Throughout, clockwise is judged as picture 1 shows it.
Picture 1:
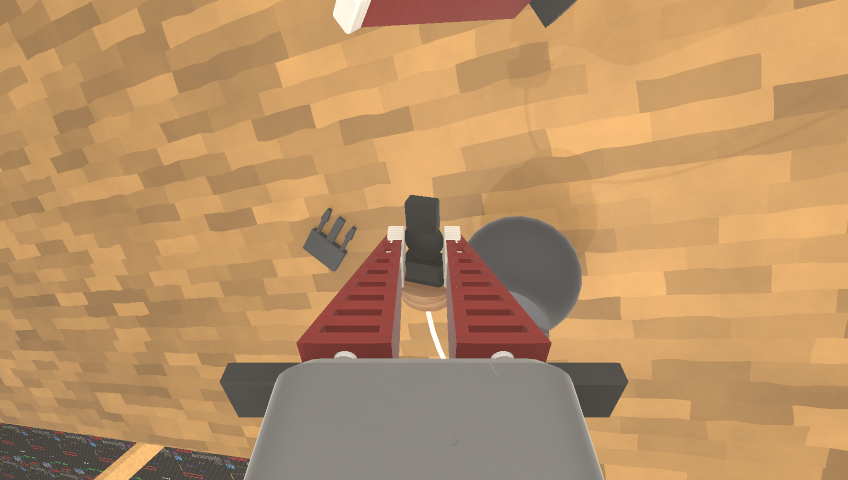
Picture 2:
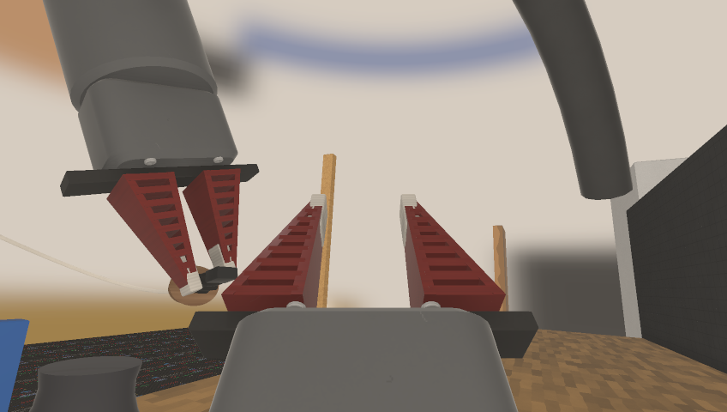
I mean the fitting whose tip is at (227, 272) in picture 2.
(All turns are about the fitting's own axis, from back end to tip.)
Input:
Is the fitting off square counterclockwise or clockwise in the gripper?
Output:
Clockwise
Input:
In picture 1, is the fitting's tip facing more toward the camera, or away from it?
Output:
Toward
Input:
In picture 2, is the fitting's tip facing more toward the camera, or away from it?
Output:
Toward
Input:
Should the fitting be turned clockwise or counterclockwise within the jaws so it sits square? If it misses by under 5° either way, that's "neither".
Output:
Counterclockwise
